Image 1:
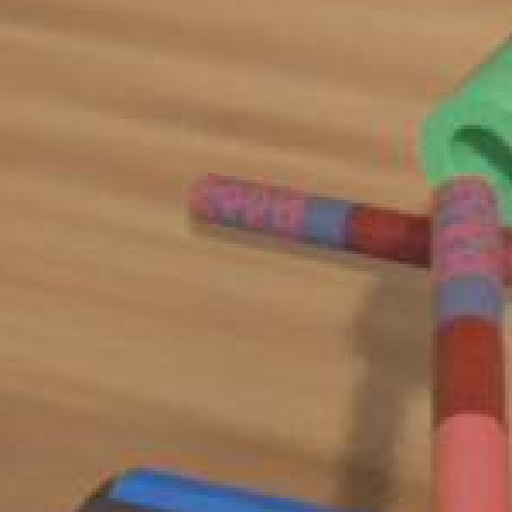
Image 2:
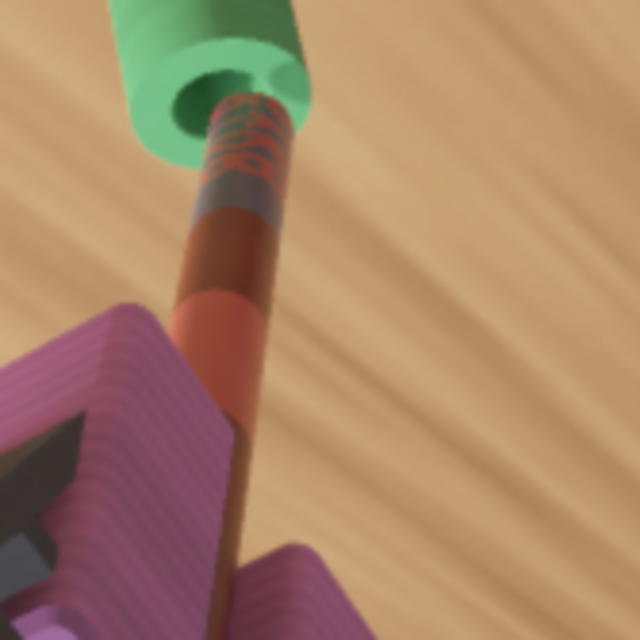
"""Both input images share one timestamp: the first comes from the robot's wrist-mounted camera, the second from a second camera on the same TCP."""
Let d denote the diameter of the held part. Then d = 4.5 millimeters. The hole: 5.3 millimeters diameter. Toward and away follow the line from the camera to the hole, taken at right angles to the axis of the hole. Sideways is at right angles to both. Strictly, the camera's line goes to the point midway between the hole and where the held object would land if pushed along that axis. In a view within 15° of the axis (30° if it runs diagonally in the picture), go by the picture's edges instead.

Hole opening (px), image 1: x=481, y=161
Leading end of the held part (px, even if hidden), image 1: x=464, y=197
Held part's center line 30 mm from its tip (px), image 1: x=471, y=481
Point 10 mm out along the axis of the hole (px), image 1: x=411, y=231
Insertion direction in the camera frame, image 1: [0.47, -0.51, 0.72]
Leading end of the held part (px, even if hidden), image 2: x=253, y=127
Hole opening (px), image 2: x=221, y=106
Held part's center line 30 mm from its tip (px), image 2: x=212, y=370
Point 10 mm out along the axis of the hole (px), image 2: x=250, y=244
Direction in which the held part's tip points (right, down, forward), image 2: [0.00, -0.50, 0.87]
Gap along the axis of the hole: 2.5 mm
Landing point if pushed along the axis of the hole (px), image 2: x=246, y=94
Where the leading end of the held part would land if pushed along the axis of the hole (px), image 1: x=481, y=180
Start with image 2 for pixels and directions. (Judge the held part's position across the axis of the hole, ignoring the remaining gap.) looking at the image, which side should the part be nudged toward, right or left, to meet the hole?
left
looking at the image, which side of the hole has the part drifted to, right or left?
right
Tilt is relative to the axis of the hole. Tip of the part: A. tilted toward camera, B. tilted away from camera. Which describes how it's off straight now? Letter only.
B
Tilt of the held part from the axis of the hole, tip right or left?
Right
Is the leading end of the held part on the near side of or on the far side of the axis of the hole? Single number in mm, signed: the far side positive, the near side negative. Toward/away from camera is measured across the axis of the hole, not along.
-0.5
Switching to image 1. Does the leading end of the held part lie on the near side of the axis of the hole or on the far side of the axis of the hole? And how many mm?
Far side, 1.2 mm
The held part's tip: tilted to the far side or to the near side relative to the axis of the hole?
Far side
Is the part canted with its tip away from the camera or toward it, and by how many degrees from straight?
Tip away from the camera, 16°
